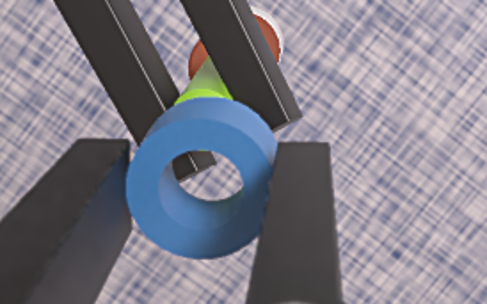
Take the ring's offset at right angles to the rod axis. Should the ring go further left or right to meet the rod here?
left

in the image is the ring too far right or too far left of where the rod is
too far right

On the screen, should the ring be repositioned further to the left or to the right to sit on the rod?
It should be repositioned further to the left.

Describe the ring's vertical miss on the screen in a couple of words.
Too far down

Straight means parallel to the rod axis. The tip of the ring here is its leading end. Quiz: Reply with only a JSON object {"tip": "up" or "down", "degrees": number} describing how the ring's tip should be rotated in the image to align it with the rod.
{"tip": "down", "degrees": 2.4}

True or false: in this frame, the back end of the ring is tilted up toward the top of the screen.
False
